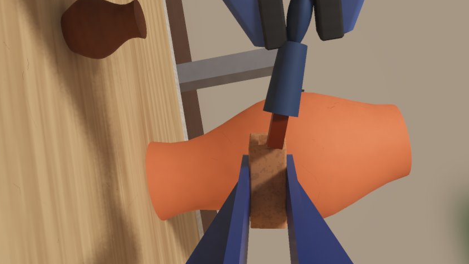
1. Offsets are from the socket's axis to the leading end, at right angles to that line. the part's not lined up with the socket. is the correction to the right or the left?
to the left
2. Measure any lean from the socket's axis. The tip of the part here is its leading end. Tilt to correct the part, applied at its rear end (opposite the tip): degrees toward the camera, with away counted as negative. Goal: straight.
14°
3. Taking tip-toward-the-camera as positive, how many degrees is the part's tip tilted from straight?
14 degrees
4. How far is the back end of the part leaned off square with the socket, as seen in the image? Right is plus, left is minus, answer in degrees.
11°
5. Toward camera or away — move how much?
9 mm away from the camera.
